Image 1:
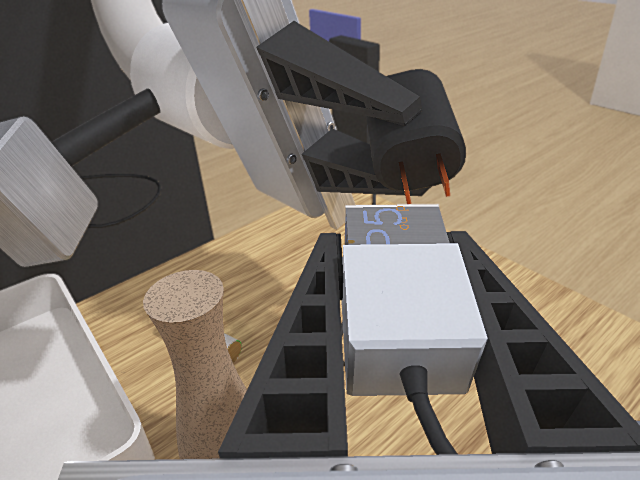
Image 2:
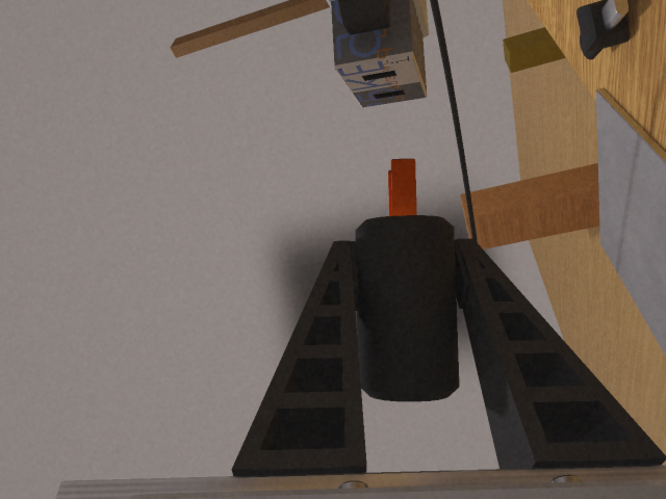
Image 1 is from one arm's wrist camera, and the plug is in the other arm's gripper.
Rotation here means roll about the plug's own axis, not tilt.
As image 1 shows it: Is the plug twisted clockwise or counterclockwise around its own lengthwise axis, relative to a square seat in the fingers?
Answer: clockwise
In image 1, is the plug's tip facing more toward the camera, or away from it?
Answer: toward
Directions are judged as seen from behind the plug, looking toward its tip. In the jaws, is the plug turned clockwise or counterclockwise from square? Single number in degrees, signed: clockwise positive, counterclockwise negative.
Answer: -3
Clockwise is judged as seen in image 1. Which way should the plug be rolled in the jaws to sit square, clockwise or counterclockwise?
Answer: counterclockwise
